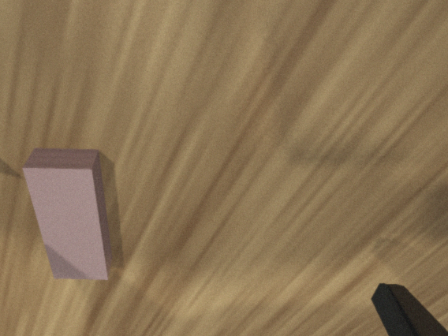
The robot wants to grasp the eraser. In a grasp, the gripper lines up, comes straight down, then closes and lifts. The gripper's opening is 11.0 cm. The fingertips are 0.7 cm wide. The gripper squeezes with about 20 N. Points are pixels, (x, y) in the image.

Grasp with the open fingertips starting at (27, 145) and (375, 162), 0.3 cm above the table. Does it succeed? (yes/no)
no
